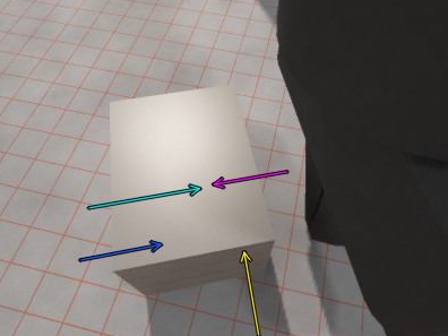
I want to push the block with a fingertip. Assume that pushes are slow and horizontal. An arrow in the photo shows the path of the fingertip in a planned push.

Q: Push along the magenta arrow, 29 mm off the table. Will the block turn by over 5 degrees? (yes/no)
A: no
